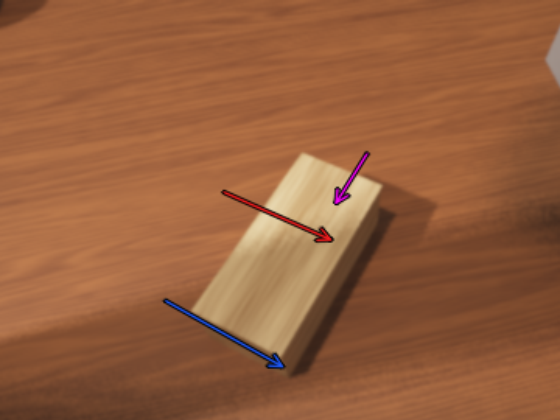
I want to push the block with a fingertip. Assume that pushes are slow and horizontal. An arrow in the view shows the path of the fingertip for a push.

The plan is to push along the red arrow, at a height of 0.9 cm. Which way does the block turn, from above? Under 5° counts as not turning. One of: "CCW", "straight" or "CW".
CW
